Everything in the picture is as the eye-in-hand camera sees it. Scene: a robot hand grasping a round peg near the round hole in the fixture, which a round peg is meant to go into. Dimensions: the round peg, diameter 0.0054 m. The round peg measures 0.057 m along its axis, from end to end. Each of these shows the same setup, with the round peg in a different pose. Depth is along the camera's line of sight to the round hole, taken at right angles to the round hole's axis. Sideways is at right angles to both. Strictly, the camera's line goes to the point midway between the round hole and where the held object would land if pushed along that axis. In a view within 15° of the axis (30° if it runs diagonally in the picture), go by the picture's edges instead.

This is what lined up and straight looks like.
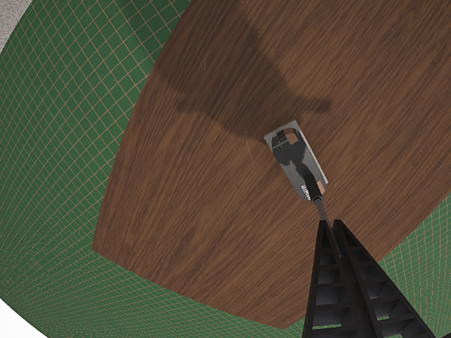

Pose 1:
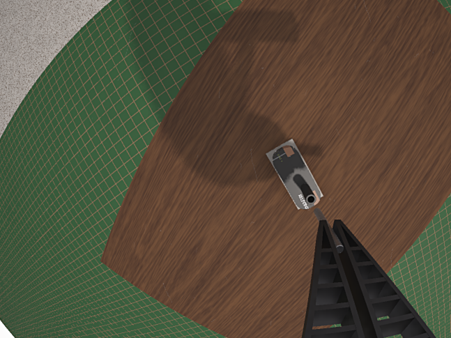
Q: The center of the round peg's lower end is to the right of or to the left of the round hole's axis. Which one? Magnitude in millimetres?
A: right, 0.1 mm
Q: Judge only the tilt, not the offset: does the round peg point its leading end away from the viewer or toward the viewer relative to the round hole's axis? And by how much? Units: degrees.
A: toward, 1°
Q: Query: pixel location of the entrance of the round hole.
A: (311, 199)

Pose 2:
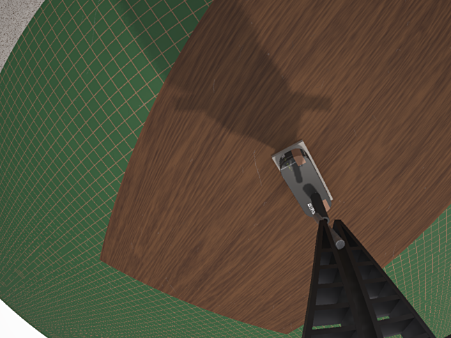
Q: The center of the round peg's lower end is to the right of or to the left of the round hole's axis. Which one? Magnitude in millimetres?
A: left, 4.6 mm
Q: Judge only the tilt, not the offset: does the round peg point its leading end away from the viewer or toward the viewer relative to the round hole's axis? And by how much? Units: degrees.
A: away, 20°
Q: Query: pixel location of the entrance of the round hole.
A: (324, 221)

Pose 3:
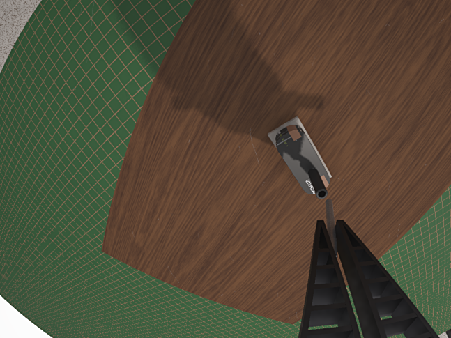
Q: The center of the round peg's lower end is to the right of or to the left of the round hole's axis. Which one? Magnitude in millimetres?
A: right, 2.6 mm
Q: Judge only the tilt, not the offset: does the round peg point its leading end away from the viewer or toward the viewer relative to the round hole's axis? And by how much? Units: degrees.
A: away, 5°
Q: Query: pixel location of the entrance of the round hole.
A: (322, 194)

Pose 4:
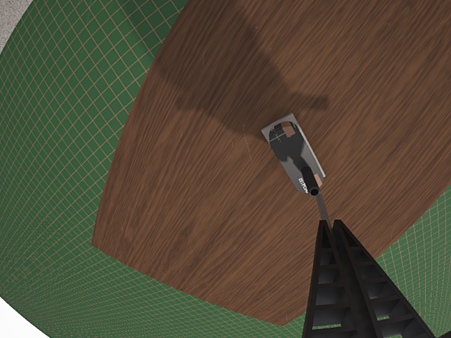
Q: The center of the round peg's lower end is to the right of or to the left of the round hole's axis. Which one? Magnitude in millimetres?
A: right, 2.1 mm
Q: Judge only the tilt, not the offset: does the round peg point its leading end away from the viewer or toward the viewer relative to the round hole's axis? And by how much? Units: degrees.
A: toward, 7°
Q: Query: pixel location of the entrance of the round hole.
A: (314, 192)

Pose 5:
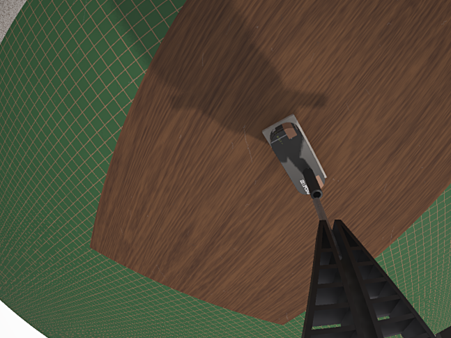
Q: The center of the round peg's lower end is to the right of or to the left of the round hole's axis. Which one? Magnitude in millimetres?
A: left, 2.0 mm
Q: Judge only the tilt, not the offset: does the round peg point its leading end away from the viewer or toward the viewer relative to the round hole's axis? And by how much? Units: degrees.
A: toward, 1°
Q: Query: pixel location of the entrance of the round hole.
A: (316, 195)

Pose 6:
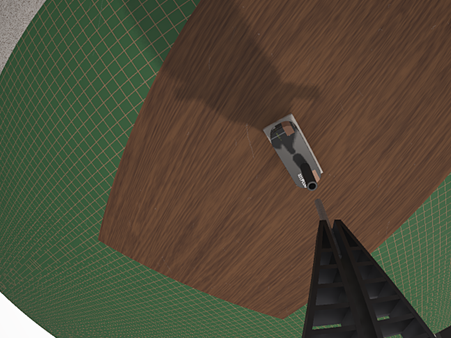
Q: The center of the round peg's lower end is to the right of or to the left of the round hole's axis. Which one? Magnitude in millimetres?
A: 0.0 mm
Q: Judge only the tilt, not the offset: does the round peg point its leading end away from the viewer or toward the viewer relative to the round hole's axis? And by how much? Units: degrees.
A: 0°
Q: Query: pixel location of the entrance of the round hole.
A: (312, 186)

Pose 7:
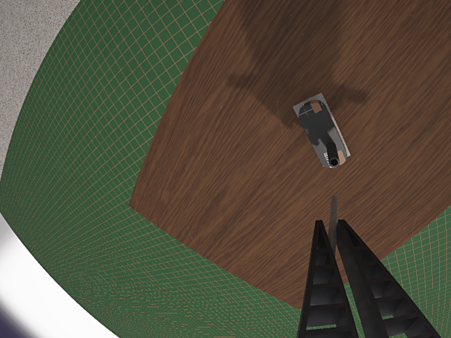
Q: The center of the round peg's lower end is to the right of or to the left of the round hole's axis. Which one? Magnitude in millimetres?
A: left, 4.0 mm
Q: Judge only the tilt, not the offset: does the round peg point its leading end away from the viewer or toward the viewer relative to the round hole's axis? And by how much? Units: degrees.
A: toward, 4°
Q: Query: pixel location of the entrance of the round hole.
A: (334, 162)
